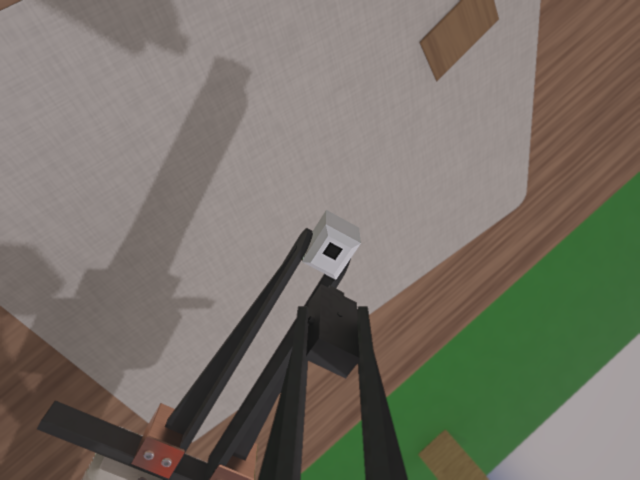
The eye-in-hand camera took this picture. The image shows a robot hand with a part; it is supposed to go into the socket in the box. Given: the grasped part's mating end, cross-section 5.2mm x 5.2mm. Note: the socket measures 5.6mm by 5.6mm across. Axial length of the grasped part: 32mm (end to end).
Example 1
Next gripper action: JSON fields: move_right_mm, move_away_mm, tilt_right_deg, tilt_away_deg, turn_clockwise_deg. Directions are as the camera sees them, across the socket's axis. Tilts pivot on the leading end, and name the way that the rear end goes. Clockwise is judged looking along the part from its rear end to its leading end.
{"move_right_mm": 0.0, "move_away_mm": 0.0, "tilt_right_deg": 0, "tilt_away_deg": 0, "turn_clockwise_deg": 0}
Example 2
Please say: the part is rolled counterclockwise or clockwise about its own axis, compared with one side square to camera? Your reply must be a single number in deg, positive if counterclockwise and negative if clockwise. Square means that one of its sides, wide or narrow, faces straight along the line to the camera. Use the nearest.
-31
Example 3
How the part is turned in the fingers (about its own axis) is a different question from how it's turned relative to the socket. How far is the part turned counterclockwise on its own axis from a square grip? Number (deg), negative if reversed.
-31
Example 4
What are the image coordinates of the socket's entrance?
x=332, y=251
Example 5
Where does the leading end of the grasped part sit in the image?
x=332, y=292
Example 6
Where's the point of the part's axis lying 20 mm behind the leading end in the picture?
x=332, y=330
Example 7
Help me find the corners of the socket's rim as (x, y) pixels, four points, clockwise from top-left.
x=329, y=241, x=343, y=248, x=335, y=260, x=321, y=253
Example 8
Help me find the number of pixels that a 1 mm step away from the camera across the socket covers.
2.5
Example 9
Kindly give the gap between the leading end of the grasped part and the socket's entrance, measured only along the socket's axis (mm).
28.1
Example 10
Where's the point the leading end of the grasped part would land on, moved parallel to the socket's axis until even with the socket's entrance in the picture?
x=332, y=251
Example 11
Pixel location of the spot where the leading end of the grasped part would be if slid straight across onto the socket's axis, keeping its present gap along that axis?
x=332, y=292
